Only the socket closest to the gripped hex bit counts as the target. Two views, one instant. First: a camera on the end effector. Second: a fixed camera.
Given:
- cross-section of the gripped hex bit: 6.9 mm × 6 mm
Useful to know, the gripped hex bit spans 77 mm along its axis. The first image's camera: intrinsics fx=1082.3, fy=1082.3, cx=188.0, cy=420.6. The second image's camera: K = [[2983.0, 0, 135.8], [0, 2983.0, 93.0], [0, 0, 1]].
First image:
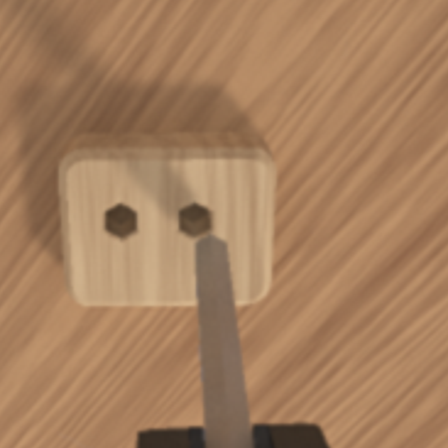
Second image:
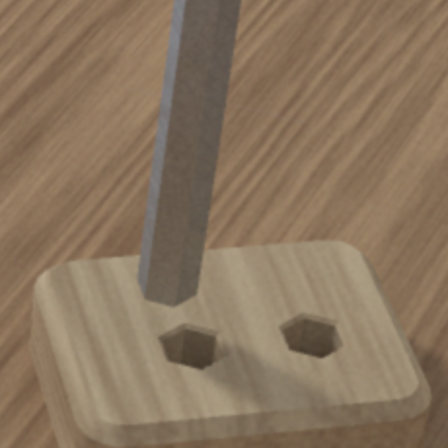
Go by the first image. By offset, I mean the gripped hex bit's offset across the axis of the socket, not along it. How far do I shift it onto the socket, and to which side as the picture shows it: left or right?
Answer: 2.2 mm to the left

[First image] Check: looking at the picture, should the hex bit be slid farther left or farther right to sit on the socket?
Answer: Farther left

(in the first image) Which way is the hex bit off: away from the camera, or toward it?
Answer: away

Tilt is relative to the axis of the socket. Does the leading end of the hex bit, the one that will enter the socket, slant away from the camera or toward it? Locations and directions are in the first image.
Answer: away

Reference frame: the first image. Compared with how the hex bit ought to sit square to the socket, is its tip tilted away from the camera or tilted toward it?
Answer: Away from the camera

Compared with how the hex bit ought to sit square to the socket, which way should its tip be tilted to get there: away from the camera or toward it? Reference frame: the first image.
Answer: Toward it
